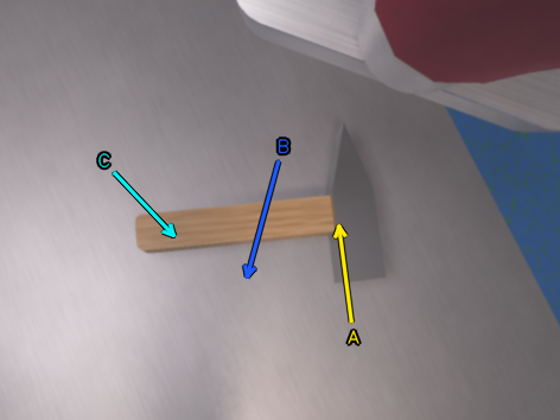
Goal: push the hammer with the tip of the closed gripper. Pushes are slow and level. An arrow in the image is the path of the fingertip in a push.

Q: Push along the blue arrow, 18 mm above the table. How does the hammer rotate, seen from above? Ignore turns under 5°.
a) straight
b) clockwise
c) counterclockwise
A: c
